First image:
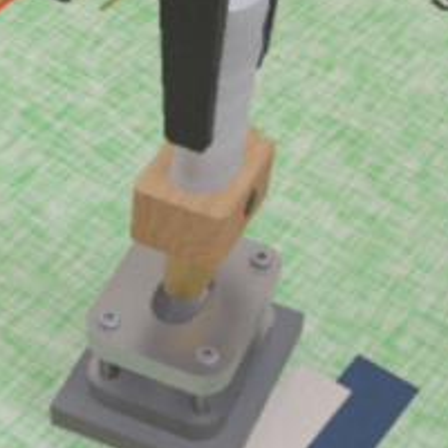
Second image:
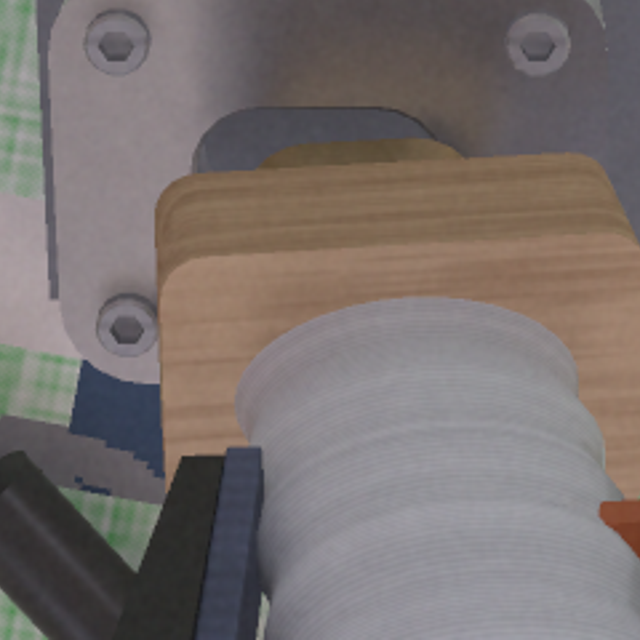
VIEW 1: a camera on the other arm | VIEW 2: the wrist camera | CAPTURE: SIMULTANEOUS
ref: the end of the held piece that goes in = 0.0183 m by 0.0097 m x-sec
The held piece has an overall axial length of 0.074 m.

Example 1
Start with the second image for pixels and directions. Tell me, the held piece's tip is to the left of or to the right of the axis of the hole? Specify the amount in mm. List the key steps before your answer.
Tip at (359, 195), hole at (319, 175)
Gap along the axis ≈ 2.5 mm
Pushed straight in, it lands at (360, 182)
Its miss has a component of 41.7 px to the right
Scale that way ≈ 12.75 px/mm
Offset = 41.7 / 12.75 = 3.3 mm
=> right, 3.3 mm

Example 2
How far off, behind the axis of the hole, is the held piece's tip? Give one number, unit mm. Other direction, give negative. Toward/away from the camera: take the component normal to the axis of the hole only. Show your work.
The second image: tip at (359, 195), hole at (319, 175)
The first image: tip at (191, 276), hole at (182, 292)
Let g be the gap along the axis, d the offset away from the second image's camera, and s the offset to the right in the second image
s ≈ 3.3 mm
In the second image it looks 1.1 mm out along the axis: 0.4 g + 0.91 d - 0.02 s = 1.1
In the first image it looks 3.8 mm out along the axis: 0.65 g - 0.35 d + 0.67 s = 3.8
Solving: g = 2.5 mm, d = 0.2 mm
=> 0.2

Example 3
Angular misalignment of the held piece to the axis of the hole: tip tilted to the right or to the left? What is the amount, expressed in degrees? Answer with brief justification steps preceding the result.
Tip at (359, 195)
50 mm back along its center line: (443, 539)
If it were straight, that would be at (327, 540)
The difference has a component of 115.3 px to the right
At about 16.74 px/mm, that's 115.3 / 16.74 = 6.9 mm
Its rear end leans asin(6.9 / 50) = 8° that way, so its tip points to the left
=> left, 8°

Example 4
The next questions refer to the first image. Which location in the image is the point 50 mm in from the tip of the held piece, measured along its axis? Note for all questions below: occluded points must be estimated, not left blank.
(217, 91)

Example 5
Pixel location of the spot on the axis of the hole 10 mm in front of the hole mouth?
(184, 263)

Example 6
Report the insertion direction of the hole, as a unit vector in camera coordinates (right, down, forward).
[-0.06, 0.60, 0.80]

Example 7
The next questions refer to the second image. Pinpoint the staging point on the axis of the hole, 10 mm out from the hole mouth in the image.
(312, 229)

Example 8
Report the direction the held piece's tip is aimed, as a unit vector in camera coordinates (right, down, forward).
[-0.14, -0.28, 0.95]

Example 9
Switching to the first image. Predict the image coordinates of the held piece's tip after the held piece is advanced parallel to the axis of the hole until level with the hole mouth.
(190, 283)

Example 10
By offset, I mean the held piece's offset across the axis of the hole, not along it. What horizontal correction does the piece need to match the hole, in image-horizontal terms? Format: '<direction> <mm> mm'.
left 1.7 mm
